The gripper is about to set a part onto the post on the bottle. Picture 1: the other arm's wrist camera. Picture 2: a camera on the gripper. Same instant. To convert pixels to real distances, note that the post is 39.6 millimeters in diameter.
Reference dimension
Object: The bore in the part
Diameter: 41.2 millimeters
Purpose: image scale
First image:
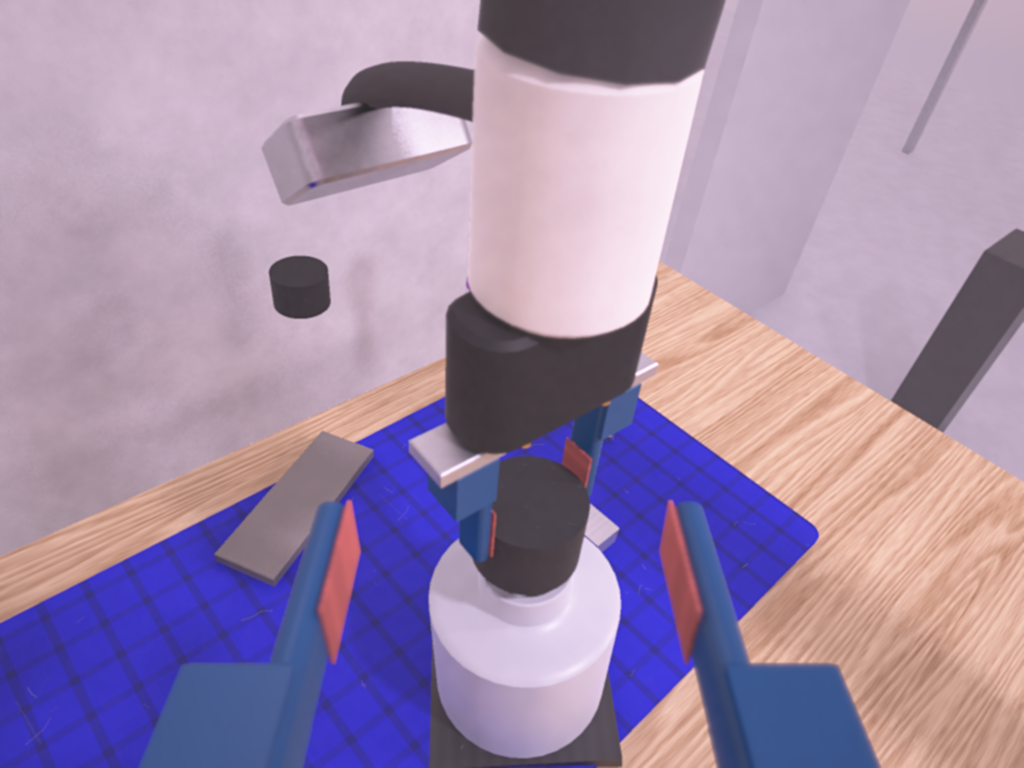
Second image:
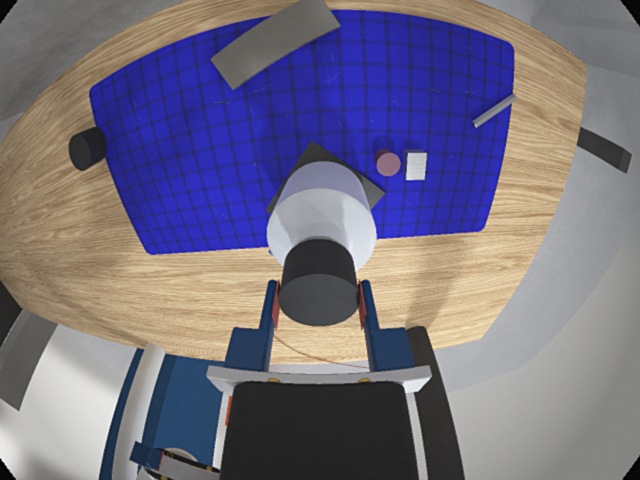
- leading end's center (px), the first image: (525, 547)
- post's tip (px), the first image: (526, 562)
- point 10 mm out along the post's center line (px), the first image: (527, 547)
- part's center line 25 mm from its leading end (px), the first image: (530, 507)
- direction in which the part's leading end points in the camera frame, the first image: [-0.07, 0.75, 0.66]
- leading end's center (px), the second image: (319, 267)
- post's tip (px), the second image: (319, 259)
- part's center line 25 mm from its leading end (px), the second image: (319, 297)
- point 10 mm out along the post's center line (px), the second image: (319, 269)
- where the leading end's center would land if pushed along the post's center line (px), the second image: (319, 258)
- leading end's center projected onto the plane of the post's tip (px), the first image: (524, 560)

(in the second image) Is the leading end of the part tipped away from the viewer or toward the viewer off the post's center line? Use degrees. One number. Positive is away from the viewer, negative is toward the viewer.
-1.1

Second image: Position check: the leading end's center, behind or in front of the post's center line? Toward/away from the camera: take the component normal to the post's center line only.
in front

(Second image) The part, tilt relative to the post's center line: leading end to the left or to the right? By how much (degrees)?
left, 2.5 degrees

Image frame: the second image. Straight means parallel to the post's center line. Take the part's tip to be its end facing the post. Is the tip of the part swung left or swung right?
It's swung left.

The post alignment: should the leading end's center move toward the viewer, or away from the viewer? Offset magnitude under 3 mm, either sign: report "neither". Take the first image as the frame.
neither

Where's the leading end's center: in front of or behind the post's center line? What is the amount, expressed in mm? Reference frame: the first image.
behind, 1 mm

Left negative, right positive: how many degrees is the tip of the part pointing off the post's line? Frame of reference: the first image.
-2.7°

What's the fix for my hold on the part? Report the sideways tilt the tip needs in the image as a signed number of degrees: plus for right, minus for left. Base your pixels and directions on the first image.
2.7°
